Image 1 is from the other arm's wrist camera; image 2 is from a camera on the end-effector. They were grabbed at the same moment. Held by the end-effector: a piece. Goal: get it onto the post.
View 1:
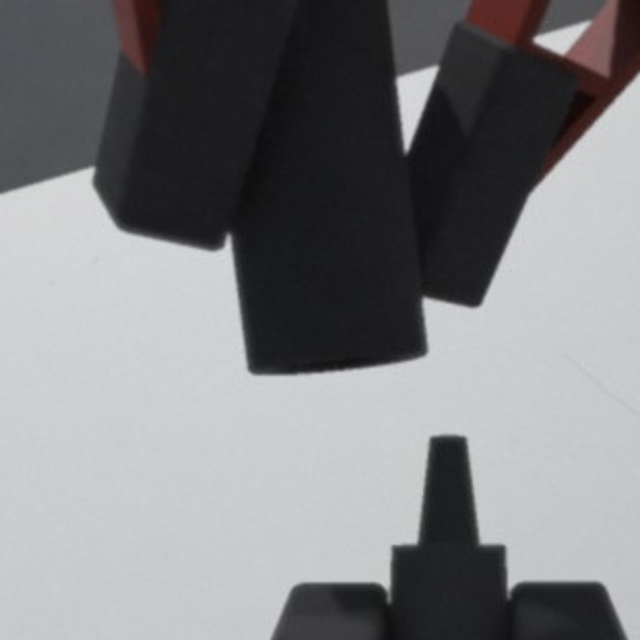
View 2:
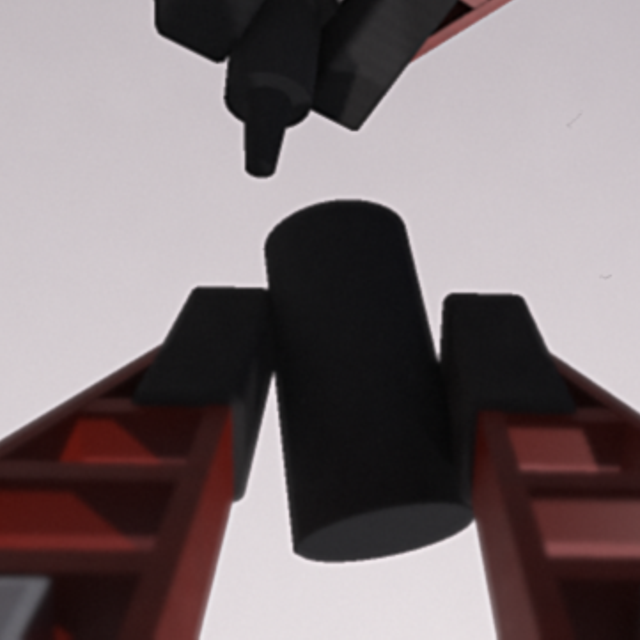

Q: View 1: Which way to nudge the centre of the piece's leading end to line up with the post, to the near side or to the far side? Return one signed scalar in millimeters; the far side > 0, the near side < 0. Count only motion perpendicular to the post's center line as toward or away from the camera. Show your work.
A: View 1: leading end at (339, 365), post at (448, 437)
View 2: leading end at (335, 241), post at (260, 169)
Let g be the gap along the axis, d the offset away from view 1's camera, and s the offset to the right in view 1
s ≈ -10.3 mm
In view 1 it looks 6.8 mm out along the axis: 0.99 g - 0.15 d - 0.01 s = 6.8
In view 2 it looks 7.4 mm out along the axis: 0.81 g + 0.53 d - 0.24 s = 7.4
Solving: g = 6.6 mm, d = -0.8 mm
=> 0.8
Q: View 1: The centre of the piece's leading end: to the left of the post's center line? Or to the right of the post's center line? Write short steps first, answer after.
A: Leading end at (339, 365), post at (448, 437)
Gap along the axis ≈ 6.7 mm
Pushed straight on, it lands at (339, 435)
Its miss has a component of 109.1 px left
Scale that way ≈ 10.64 px/mm
Offset = 109.1 / 10.64 = 10.3 mm
=> left
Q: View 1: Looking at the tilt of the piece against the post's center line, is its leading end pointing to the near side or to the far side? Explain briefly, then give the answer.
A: Leading end at (339, 365)
30 mm back along its center line: (299, 37)
If it were straight, that would be at (341, 61)
The difference has a component of 28.0 px to the near side
At about 6.07 px/mm, that's 28.0 / 6.07 = 4.6 mm
Its back end leans asin(4.6 / 30) = 9° that way, so its leading end points to the far side
=> far side
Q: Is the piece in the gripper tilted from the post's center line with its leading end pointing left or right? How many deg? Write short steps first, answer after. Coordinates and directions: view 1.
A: Leading end at (339, 365)
30 mm back along its center line: (299, 37)
If it were straight, that would be at (341, 61)
The difference has a component of 38.6 px left
At about 10.69 px/mm, that's 38.6 / 10.69 = 3.6 mm
Its back end leans asin(3.6 / 30) = 7° that way, so its leading end points right
=> right, 7°
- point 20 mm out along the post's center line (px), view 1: (447, 233)
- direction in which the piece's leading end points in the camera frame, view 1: [0.11, 0.99, 0.07]
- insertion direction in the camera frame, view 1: [0.01, 1.00, -0.09]
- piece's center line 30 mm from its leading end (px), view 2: (380, 495)
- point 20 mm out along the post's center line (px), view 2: (242, 325)
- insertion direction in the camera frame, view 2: [0.01, -0.84, 0.54]
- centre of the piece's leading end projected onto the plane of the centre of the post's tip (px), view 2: (338, 195)
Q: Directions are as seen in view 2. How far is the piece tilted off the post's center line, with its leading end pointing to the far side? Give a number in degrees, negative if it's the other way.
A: 5
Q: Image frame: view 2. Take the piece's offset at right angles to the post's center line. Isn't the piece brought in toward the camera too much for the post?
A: No
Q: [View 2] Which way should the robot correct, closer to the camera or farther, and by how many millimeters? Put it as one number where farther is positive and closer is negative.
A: -4.0 mm
